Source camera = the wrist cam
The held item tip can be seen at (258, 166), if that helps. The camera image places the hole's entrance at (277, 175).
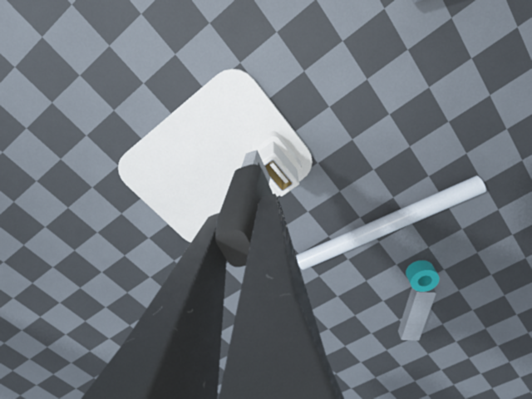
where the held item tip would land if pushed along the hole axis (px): (259, 154)
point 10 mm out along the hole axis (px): (278, 187)
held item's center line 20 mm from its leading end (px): (250, 197)
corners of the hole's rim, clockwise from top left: (262, 167), (272, 159), (292, 183), (282, 190)
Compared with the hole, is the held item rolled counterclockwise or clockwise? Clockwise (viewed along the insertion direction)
clockwise
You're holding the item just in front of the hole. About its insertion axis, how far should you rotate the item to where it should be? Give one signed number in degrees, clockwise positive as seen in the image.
-16°
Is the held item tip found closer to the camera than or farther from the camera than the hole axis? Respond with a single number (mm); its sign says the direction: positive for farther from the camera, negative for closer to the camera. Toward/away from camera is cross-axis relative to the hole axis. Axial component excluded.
-9
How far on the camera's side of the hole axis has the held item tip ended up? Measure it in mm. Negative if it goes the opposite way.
+9
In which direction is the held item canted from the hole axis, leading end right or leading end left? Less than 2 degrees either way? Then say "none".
right
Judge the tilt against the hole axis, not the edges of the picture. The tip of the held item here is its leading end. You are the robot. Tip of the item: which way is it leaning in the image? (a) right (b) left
a
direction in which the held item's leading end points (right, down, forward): [0.11, -0.55, 0.83]
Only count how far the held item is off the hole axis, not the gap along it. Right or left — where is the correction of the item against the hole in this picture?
Right
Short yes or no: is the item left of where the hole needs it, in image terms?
Yes
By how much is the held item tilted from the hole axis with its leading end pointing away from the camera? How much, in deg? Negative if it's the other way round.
-5
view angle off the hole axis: 25 degrees
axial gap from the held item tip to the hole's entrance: 11 mm
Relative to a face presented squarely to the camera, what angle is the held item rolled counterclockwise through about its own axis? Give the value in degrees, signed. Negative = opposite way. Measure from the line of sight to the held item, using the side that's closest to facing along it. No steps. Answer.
+36
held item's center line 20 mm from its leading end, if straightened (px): (256, 193)
